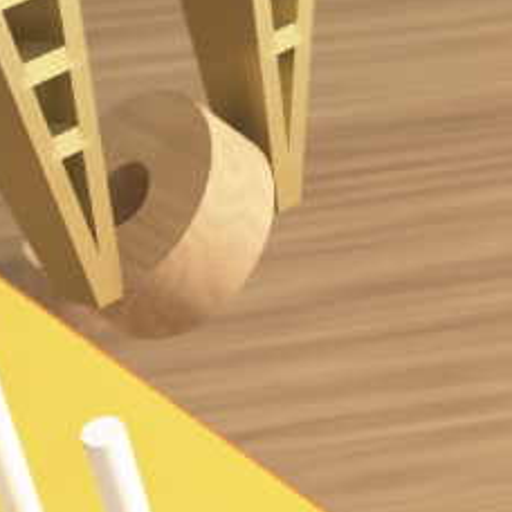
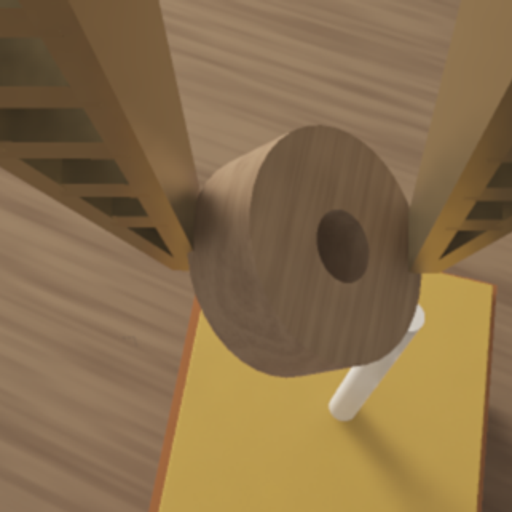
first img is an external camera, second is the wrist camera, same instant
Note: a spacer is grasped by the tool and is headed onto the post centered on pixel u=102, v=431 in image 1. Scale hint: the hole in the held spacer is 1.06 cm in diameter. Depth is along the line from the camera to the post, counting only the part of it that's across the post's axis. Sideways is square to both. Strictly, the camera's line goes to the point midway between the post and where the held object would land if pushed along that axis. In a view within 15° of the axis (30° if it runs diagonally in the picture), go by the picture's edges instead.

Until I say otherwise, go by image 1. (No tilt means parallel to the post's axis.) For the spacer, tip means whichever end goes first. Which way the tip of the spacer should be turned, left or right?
It should be turned to the left.

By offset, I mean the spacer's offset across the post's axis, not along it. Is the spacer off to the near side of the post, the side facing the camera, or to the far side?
far

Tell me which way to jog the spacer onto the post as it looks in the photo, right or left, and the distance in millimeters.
Left, 20 millimeters

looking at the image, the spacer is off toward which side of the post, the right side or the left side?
the right side

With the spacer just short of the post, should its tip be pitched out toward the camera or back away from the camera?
Out toward the camera

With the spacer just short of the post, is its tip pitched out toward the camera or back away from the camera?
Back away from the camera

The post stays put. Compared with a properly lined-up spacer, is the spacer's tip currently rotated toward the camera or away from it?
The tip is rotated 10° away from the camera.
